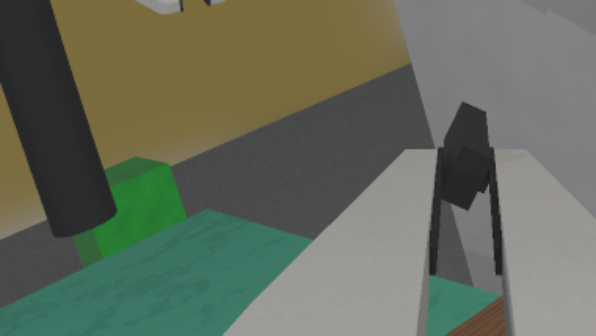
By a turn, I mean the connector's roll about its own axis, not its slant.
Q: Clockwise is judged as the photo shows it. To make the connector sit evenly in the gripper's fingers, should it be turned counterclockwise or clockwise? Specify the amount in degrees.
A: 25 deg counterclockwise
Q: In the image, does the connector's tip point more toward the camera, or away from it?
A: Away
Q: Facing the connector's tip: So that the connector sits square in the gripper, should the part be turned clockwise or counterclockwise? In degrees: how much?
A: 25 deg clockwise
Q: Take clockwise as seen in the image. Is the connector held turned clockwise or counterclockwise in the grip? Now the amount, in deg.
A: 25 deg clockwise
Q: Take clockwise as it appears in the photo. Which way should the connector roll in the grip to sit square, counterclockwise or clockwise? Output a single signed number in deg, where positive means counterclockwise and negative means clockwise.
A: 25
